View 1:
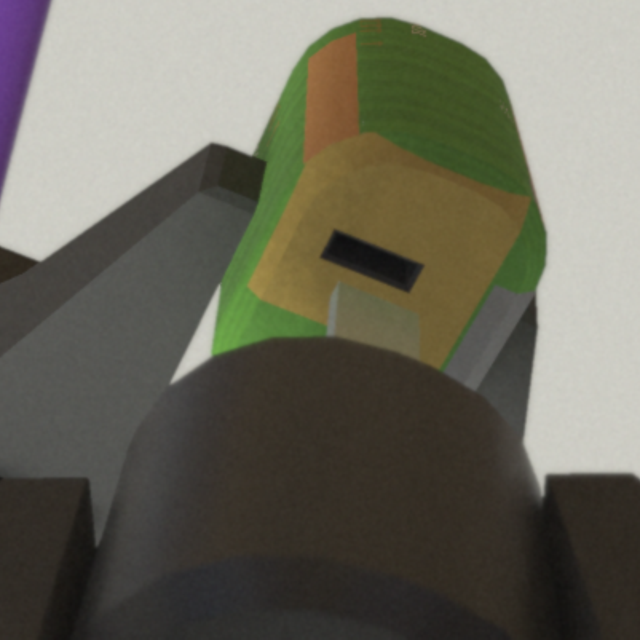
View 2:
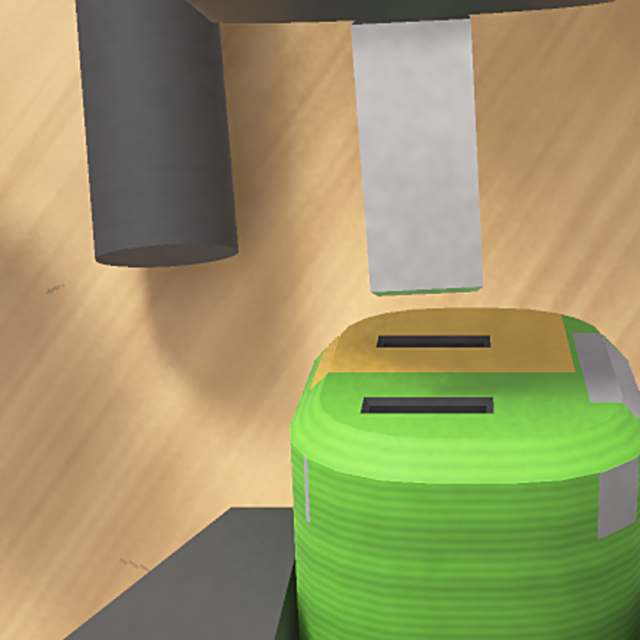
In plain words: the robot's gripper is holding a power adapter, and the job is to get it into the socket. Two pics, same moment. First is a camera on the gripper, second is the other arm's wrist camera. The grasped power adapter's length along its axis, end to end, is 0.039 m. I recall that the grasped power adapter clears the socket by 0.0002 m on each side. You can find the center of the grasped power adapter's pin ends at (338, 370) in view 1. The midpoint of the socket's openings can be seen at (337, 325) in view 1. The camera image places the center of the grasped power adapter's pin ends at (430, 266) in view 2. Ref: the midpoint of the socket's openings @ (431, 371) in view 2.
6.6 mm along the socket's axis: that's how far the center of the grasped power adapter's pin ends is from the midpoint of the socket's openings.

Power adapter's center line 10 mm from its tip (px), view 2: (420, 100)
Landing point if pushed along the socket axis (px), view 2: (431, 369)
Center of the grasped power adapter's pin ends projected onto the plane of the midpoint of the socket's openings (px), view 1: (338, 323)
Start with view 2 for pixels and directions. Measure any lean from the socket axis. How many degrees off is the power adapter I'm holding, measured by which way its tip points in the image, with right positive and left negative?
3°
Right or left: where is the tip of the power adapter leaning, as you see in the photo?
right
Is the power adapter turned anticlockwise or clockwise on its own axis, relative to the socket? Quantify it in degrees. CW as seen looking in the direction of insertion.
0 degrees
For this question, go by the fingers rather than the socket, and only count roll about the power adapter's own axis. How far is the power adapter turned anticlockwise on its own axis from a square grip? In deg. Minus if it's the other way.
-24
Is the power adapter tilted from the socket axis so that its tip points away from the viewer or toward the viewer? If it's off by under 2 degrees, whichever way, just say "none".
none
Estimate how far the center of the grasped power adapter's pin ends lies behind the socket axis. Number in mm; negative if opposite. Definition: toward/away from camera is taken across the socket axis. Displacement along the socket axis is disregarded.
+0.2
